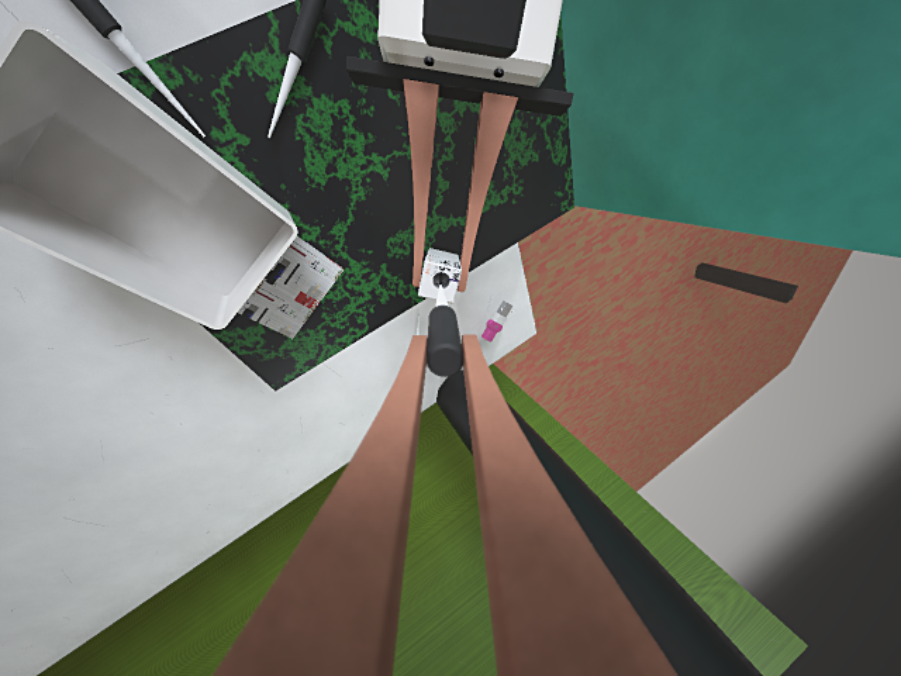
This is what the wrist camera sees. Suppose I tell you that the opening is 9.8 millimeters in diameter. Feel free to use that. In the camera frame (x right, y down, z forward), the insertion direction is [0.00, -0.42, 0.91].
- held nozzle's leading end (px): (440, 286)
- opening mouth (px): (441, 280)
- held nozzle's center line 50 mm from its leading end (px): (442, 314)
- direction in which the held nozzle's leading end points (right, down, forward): [-0.03, -0.43, 0.90]
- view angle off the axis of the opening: 12.2 degrees
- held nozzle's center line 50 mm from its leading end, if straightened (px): (439, 313)
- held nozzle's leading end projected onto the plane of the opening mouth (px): (440, 285)
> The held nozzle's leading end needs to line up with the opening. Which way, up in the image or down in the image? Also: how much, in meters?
up, 0.0029 m
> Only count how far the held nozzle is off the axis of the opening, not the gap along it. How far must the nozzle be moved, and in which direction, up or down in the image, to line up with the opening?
2.9 mm up
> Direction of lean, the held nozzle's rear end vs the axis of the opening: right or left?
right
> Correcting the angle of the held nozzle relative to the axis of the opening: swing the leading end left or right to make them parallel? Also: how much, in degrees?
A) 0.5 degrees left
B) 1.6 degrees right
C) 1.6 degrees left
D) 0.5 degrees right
B
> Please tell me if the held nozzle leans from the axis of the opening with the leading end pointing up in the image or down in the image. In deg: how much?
up, 0.7 degrees
